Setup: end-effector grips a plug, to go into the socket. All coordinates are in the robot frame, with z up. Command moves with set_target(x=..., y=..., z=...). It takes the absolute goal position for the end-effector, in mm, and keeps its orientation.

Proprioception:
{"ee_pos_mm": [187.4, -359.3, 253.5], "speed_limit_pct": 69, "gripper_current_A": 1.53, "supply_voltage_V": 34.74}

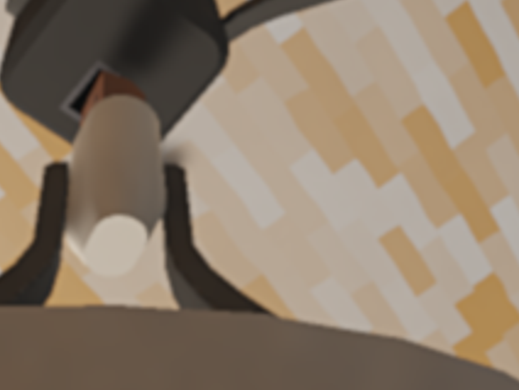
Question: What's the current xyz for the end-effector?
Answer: [187.4, -359.3, 253.5]
